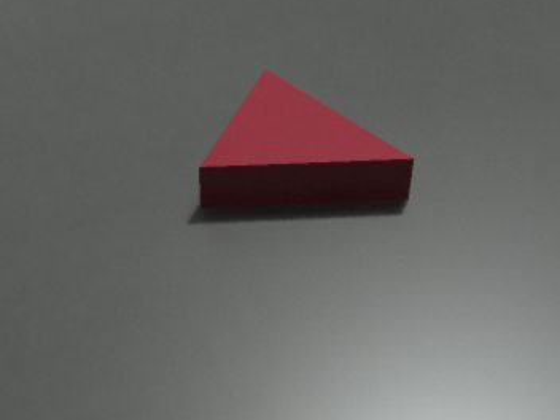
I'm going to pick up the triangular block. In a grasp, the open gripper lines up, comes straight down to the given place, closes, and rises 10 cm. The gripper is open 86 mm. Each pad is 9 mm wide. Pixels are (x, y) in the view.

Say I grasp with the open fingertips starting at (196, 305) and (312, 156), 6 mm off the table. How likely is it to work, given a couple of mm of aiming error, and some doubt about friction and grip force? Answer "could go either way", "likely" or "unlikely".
unlikely
